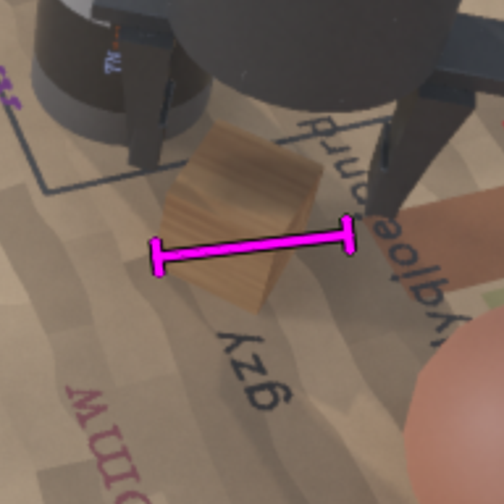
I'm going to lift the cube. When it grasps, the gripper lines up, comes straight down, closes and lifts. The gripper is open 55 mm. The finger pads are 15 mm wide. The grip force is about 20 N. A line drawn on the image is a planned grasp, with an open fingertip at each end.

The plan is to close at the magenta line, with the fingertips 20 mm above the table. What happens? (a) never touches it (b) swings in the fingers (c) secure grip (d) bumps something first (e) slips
e
